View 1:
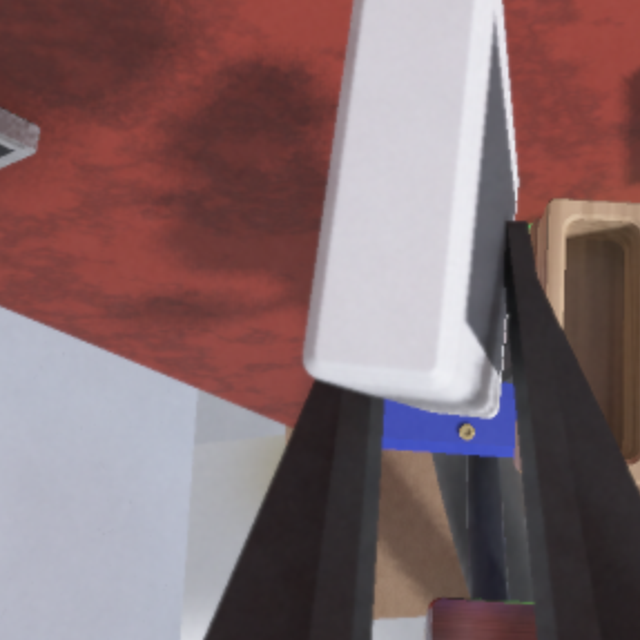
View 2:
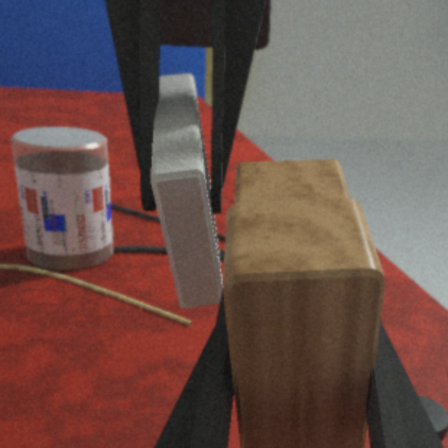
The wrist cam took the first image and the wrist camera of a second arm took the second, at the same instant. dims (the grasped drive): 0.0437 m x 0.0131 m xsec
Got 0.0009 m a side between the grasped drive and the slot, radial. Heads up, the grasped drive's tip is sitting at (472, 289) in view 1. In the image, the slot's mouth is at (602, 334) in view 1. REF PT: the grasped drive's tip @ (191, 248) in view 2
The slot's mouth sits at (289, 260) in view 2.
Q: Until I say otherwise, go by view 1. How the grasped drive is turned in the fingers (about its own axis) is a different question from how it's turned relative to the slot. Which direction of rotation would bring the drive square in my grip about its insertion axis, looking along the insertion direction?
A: Counterclockwise
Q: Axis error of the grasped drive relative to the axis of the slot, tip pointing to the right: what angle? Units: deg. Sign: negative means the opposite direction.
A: 6
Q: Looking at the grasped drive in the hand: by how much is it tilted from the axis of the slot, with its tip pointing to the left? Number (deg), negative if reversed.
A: -6
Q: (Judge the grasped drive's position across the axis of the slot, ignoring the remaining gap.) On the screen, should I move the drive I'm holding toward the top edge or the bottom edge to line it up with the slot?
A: bottom
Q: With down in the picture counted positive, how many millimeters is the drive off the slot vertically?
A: -6.3 mm
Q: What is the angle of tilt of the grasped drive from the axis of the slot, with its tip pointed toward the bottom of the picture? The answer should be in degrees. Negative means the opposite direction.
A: 0
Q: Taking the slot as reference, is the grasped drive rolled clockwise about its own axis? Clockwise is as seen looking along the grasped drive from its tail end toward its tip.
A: yes
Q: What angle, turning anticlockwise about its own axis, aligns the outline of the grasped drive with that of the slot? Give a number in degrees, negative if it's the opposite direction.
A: 2
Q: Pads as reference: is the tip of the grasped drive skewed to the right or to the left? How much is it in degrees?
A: 6 deg right
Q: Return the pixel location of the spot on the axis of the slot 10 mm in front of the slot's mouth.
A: (612, 327)
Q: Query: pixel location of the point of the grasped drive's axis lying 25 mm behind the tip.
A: (459, 260)
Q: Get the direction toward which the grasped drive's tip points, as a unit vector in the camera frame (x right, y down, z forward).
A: [0.12, 0.26, 0.96]
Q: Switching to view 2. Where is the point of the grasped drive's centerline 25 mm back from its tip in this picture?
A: (188, 202)
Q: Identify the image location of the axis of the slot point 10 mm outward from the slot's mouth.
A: (286, 238)
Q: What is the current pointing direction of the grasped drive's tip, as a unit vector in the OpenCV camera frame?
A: [0.18, 0.61, -0.77]
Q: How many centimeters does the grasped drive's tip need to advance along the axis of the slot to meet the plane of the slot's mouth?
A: 1.42 cm
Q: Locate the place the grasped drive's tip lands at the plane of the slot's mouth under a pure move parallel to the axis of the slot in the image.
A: (186, 280)
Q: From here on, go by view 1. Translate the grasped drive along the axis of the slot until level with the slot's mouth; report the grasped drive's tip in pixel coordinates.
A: (470, 302)
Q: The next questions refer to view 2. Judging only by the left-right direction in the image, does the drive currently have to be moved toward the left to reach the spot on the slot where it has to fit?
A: No
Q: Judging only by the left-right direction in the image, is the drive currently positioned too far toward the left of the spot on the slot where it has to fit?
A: Yes
